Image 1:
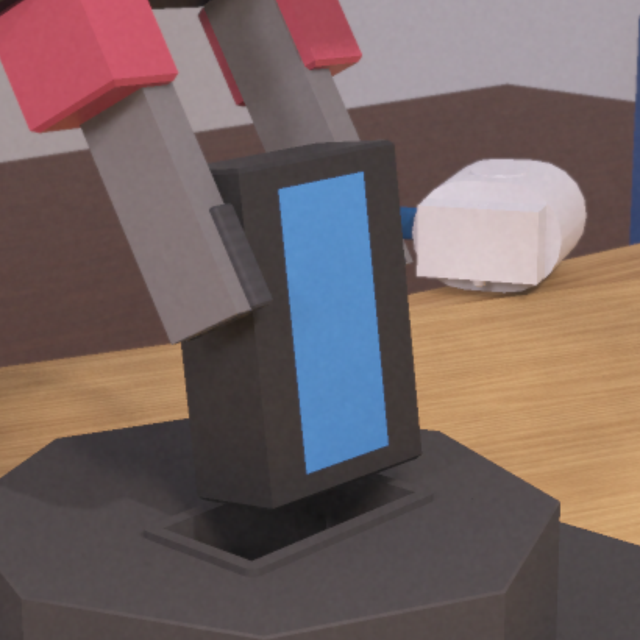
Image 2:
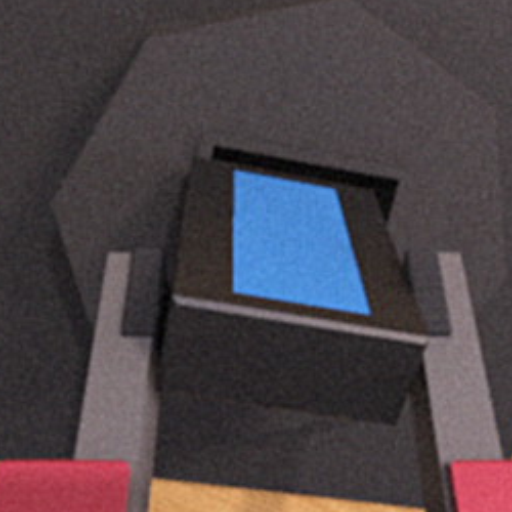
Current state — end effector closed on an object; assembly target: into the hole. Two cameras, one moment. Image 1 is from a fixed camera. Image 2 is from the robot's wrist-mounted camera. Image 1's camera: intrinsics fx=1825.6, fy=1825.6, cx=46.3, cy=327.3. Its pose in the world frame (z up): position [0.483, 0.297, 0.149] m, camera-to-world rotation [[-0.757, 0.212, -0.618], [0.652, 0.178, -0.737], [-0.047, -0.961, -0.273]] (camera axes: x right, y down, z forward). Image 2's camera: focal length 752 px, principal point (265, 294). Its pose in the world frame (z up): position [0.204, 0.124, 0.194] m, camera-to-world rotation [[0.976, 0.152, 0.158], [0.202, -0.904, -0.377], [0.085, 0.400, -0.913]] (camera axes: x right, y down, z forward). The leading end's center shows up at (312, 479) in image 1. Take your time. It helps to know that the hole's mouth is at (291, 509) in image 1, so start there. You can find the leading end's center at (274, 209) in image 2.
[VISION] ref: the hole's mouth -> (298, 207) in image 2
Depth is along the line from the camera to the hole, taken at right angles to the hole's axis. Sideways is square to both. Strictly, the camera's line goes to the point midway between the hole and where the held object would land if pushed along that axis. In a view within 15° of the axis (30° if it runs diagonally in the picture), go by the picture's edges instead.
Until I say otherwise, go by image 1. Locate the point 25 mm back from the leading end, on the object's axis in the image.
(299, 352)
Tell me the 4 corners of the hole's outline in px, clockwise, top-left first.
(162, 528), (325, 464), (415, 492), (251, 561)
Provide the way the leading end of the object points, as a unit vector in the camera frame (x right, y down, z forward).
[0.12, 0.98, 0.15]
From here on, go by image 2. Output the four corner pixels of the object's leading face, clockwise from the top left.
(195, 158), (367, 191), (347, 256), (183, 227)
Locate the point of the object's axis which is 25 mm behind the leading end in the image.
(279, 259)
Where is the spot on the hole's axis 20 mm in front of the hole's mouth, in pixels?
(309, 234)
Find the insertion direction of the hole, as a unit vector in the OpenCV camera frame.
[-0.09, -0.40, 0.91]
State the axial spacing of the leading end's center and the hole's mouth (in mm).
4.4
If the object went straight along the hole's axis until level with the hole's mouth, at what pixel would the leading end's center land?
(273, 204)
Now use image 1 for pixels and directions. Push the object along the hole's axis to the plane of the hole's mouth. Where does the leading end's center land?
(312, 500)
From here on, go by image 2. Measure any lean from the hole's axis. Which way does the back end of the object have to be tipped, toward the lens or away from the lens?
Toward the lens
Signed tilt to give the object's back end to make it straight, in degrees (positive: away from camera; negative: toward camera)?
-6.0°
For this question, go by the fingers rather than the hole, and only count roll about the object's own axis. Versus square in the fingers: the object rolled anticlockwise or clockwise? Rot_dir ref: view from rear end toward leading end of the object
clockwise
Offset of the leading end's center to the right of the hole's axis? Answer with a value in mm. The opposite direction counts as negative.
-5.5
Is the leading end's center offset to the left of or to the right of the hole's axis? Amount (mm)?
5.5 mm left
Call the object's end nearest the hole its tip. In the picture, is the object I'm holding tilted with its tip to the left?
No
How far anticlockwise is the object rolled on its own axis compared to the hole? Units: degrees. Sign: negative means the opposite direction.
0.0
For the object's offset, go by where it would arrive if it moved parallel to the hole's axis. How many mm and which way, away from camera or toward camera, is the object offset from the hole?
3.2 mm toward the camera.
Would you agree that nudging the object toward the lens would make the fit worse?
Yes
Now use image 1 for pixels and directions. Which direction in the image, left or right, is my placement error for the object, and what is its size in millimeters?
Right, 4.1 mm
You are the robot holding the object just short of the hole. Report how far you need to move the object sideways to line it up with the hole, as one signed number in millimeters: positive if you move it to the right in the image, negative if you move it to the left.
-4.1 mm
